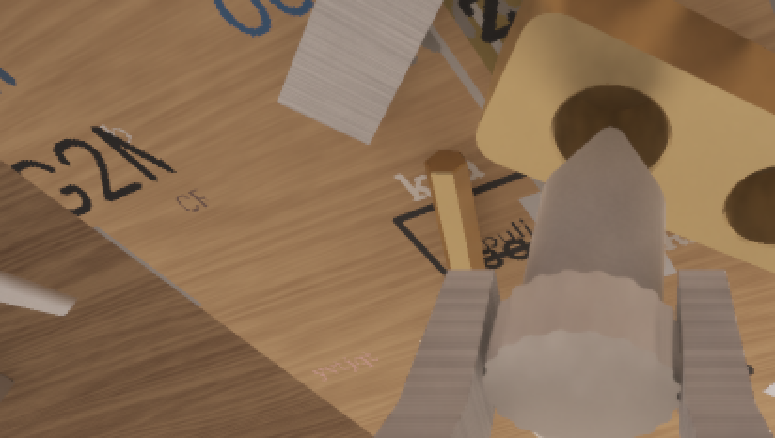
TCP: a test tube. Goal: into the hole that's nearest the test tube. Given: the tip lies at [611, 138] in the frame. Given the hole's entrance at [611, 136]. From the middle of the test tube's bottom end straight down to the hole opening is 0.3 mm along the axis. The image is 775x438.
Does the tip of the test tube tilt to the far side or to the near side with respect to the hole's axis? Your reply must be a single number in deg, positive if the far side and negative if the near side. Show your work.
Tip at [611, 138]
50 mm back along its center line: [589, 321]
If it were straight, that would be at [602, 321]
The difference has a component of 0.7 px to the far side
At about 3.9 px/mm, that's 0.7 / 3.9 = 0.2 mm
Its back end leans asin(0.2 / 50) = 0° that way
Answer: 0
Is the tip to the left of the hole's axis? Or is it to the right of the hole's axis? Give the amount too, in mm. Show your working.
Tip at [611, 138], hole at [611, 136]
Gap along the axis ≈ 0.3 mm
Pushed straight in, it lands at [611, 138]
Its miss has a component of 0.2 px right
Scale that way ≈ 4.69 px/mm
Offset = 0.2 / 4.69 = 0.0 mm
Answer: 0.0 mm
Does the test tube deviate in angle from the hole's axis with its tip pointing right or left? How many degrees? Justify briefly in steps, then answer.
Tip at [611, 138]
50 mm back along its center line: [589, 321]
If it were straight, that would be at [602, 321]
The difference has a component of 12.3 px left
At about 6.14 px/mm, that's 12.3 / 6.14 = 2.0 mm
Its back end leans asin(2.0 / 50) = 2° that way, so its tip points right
Answer: 2° right
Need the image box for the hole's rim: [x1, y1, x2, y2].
[553, 87, 668, 181]
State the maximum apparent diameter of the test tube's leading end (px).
28
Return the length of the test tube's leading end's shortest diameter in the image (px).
23
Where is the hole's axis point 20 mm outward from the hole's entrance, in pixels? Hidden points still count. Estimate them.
[608, 198]
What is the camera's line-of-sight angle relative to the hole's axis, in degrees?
36
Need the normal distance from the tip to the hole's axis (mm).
0.3
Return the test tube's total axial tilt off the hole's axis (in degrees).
2
